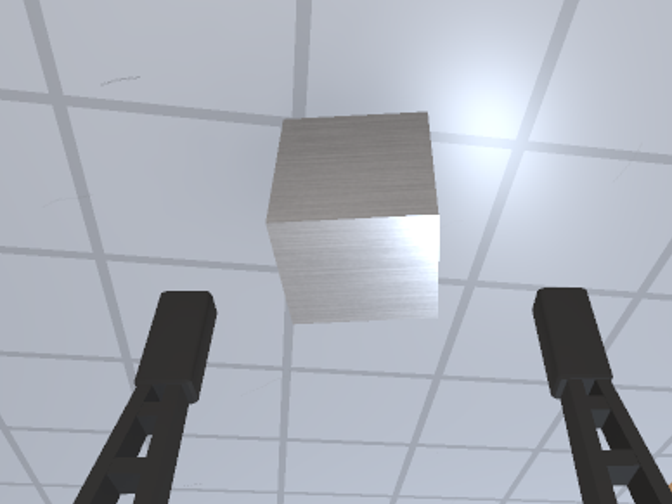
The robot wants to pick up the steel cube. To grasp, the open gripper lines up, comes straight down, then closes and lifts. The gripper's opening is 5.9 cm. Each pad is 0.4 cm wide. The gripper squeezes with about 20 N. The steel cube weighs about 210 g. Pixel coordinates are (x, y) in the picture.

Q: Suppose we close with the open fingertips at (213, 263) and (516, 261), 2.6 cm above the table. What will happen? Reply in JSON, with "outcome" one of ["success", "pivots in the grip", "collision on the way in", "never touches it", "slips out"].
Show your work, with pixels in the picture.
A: Way in: clear.
The fingers overlap it by 0.4 cm from their tips.
Width at the pads: 2.9 cm
Once gripped, the pads press on it head-on.
Weight: about 210 g
Center of mass: (360, 217), 0.1 cm horizontally from the middle of where it's gripped
The pads can hold that.
Answer: {"outcome": "success"}
